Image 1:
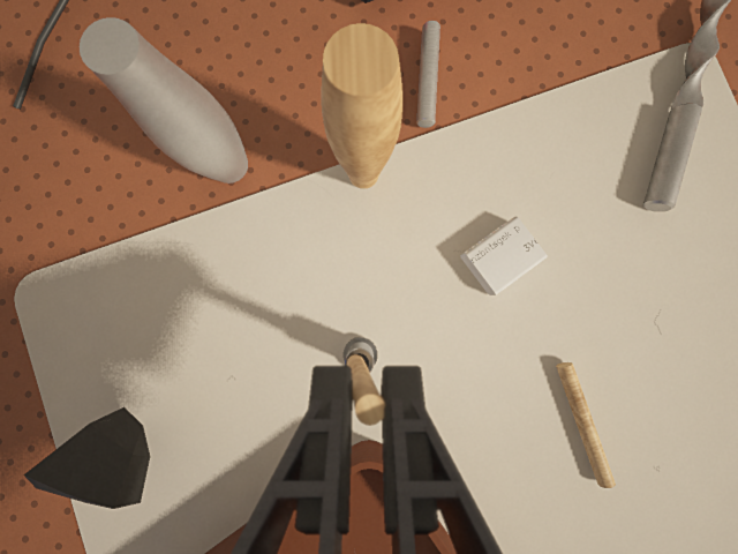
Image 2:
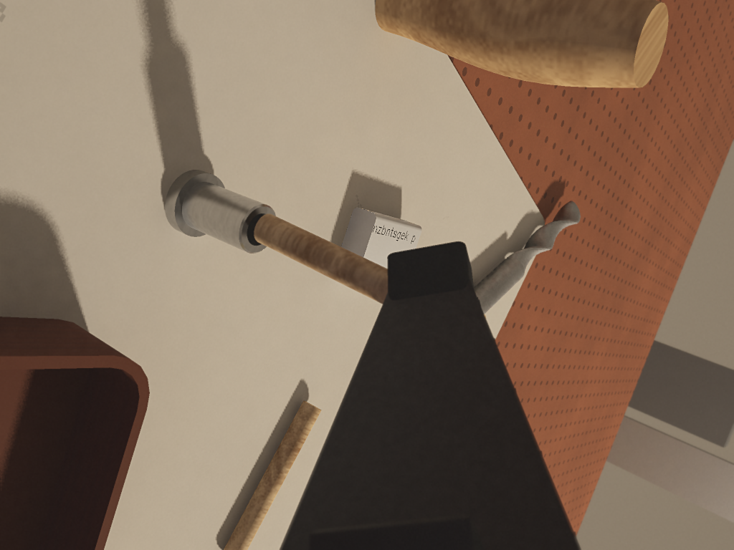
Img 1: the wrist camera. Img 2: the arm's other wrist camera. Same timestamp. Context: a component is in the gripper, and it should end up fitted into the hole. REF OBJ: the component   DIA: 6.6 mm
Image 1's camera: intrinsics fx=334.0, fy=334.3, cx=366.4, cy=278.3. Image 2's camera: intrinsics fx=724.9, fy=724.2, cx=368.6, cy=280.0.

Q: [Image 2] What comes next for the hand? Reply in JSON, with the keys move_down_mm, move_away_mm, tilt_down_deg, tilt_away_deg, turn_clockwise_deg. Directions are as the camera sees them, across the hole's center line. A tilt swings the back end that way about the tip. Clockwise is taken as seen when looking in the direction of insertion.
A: {"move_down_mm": 0.7, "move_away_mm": 1.2, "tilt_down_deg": -3, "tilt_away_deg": -5, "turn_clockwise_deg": 0}
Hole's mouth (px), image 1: (359,363)
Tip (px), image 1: (355,364)
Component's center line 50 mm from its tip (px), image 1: (369,406)
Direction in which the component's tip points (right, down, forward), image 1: [-0.09, 0.06, 0.99]
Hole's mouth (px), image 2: (259,229)
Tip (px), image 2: (264,228)
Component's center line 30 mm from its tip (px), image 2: (376,282)
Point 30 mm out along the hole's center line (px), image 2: (366,274)
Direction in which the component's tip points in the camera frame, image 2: [-0.80, -0.39, 0.47]
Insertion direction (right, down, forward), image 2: [-0.78, -0.33, 0.54]
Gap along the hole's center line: 2.3 mm
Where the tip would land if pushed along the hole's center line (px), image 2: (257,225)
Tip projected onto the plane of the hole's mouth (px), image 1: (355,362)
